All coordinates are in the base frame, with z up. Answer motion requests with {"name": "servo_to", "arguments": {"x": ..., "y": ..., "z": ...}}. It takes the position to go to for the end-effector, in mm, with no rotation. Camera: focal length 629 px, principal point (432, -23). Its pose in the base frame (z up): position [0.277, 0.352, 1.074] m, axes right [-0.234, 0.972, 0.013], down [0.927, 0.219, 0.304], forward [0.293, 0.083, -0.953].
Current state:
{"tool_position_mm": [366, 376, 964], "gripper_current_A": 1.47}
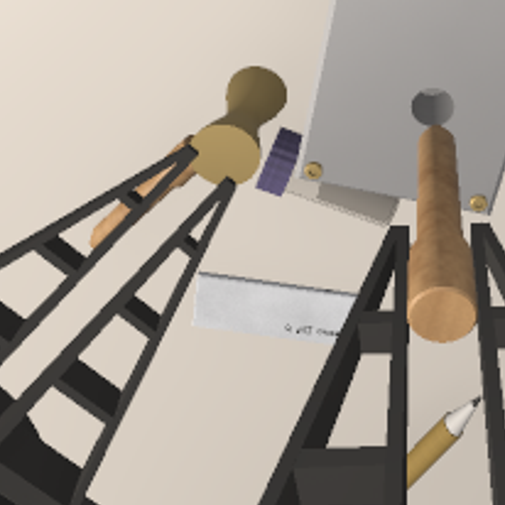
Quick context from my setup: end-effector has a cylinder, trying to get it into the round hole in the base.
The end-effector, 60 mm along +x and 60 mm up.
{"name": "servo_to", "arguments": {"x": 426, "y": 376, "z": 1024}}
